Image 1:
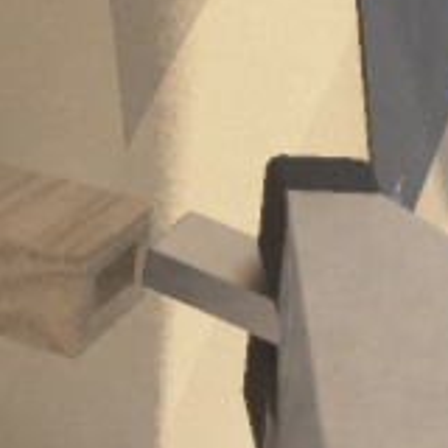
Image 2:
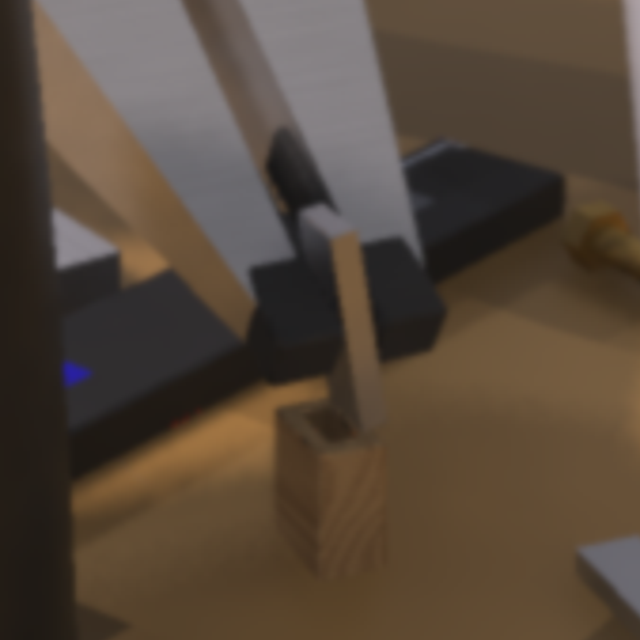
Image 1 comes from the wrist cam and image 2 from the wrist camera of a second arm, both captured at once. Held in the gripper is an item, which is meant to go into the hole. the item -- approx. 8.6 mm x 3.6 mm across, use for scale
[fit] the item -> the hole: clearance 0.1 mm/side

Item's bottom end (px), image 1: [163, 245]
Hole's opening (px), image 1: [117, 278]
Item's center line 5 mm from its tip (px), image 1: [217, 268]
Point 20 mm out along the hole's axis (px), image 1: [350, 343]
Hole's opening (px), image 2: [329, 424]
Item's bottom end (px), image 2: [358, 414]
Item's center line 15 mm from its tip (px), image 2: [341, 309]
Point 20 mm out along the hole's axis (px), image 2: [328, 278]
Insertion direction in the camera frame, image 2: [0.03, 0.96, 0.29]
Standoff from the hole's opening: 2.5 mm
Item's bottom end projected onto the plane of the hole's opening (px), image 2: [358, 432]
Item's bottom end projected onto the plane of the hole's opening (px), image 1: [136, 238]
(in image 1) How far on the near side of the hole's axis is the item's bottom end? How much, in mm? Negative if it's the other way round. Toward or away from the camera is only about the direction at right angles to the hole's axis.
-2.0
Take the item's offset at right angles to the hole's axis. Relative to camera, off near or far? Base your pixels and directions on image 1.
Far
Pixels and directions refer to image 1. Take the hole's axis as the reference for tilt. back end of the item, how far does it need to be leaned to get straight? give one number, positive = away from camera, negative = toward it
-4.4°
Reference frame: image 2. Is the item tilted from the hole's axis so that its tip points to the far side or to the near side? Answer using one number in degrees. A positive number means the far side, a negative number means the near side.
4.3
